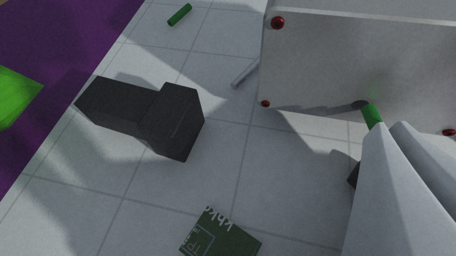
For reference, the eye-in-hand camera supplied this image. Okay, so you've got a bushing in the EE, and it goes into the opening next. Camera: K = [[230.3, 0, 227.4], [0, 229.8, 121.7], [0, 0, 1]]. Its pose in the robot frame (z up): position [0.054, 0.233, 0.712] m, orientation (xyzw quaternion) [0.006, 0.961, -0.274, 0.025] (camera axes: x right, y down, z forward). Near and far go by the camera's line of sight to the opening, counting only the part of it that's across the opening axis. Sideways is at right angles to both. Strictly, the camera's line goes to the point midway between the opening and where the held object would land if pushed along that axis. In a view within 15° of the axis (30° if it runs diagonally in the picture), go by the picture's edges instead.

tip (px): (367, 107)
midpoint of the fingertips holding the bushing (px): (382, 129)
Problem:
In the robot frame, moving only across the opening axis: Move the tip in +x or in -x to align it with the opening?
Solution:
+x
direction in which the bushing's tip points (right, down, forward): [-0.03, -0.84, 0.55]
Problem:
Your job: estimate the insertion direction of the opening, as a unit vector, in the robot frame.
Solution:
[-0.23, -0.97, 0.00]
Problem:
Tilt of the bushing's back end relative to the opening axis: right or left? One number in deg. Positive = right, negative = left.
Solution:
+14
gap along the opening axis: 2 mm
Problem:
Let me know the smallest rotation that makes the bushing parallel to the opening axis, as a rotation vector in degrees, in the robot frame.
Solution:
[-1, 0, -15]
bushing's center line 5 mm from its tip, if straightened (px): (368, 116)
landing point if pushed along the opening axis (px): (367, 104)
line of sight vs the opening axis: 53°
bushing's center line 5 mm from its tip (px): (371, 116)
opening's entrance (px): (359, 105)
